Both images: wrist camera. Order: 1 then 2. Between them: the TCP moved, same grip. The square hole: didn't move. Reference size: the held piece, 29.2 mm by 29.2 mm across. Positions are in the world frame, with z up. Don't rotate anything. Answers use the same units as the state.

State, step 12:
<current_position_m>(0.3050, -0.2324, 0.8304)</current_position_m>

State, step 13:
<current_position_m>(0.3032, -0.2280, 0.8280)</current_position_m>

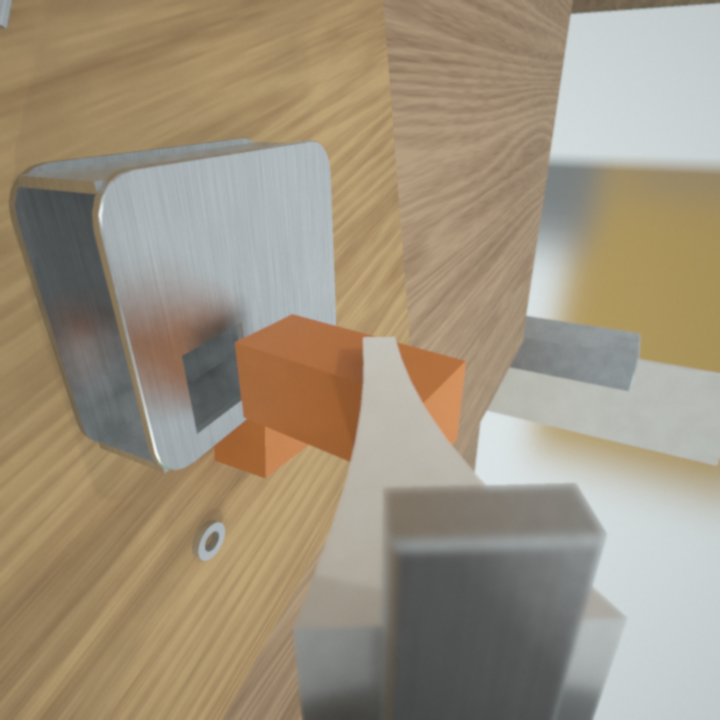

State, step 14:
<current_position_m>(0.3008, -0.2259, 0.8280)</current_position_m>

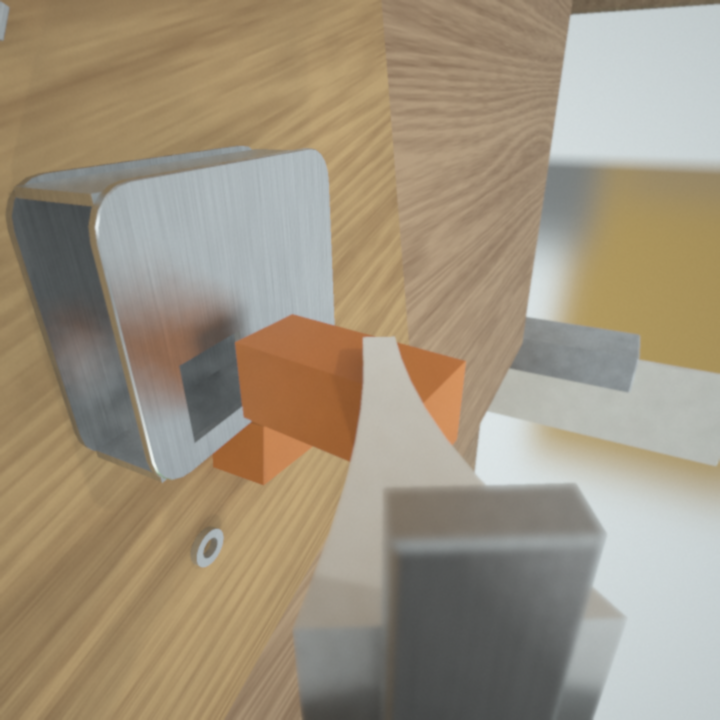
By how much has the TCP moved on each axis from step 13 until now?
(-0.0024, 0.0021, 0.0000)
